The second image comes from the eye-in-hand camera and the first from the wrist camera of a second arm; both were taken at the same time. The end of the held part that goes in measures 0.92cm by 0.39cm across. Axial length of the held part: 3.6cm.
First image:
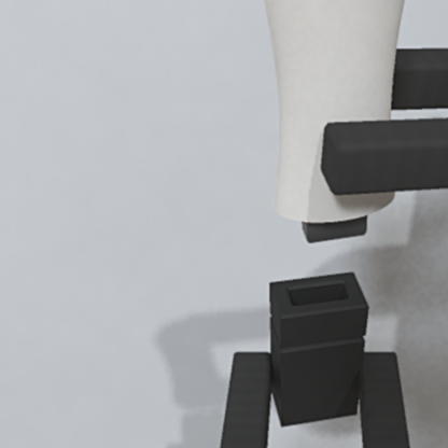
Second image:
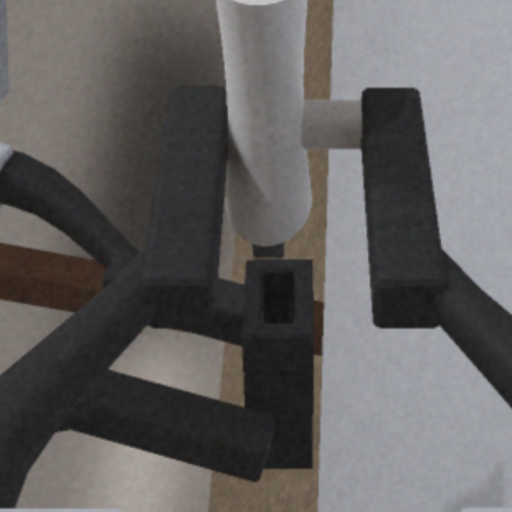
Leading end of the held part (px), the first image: (334, 232)
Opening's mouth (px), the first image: (318, 292)
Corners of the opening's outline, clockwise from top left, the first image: (287, 288), (343, 281), (350, 297), (292, 304)
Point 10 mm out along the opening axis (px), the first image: (320, 241)
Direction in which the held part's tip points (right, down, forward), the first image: [0.01, 0.67, 0.74]
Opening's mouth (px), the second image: (278, 295)
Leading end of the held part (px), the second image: (270, 235)
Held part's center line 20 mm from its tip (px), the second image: (265, 98)
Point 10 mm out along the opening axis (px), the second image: (277, 238)
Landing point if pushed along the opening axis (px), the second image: (271, 304)
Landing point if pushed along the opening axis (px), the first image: (330, 294)
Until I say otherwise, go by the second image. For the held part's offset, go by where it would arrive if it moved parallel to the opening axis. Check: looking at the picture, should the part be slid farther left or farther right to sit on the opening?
Farther right
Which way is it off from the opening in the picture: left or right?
Left
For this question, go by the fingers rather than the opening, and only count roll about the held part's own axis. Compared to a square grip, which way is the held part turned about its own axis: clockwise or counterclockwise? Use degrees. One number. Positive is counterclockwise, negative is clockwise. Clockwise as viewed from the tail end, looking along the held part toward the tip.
-1
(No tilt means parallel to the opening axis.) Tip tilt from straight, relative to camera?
3° toward the camera.
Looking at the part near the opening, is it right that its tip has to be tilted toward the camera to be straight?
No
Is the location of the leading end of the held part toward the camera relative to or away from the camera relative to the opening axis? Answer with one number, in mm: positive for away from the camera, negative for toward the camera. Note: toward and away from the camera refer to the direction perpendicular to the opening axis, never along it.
-1.7
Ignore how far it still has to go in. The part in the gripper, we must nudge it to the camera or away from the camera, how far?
Away from the camera, 1.7 mm.
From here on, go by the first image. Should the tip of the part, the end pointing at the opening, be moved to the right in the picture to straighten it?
No
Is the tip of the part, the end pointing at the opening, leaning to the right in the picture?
Yes
